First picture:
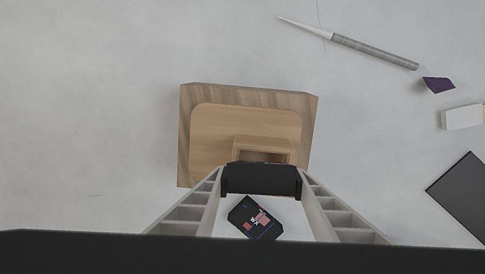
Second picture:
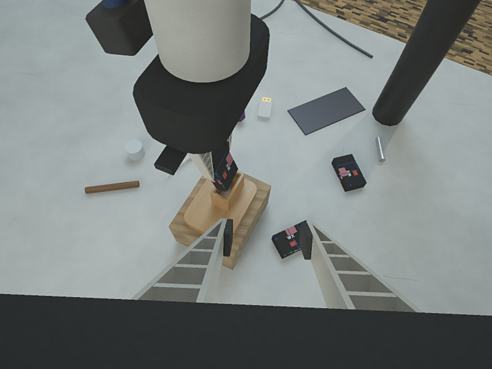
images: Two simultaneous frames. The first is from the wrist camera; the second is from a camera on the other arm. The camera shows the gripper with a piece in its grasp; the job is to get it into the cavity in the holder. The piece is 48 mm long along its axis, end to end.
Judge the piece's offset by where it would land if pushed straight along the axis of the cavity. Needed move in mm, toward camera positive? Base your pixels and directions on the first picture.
1.3 mm

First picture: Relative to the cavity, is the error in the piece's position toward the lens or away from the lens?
Away from the lens

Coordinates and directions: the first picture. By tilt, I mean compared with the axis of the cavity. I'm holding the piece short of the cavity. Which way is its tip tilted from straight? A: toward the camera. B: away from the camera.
B

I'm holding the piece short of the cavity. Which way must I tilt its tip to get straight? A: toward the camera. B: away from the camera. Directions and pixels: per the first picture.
A

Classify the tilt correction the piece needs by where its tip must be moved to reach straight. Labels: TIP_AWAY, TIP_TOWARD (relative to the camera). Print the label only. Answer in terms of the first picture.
TIP_TOWARD

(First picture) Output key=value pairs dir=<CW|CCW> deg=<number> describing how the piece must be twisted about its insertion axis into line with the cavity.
dir=CW deg=3

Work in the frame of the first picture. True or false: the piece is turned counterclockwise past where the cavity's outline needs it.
True

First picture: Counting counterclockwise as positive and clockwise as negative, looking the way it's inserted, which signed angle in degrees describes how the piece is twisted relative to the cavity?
3°

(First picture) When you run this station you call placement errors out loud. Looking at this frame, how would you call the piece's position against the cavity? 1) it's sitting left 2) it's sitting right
1
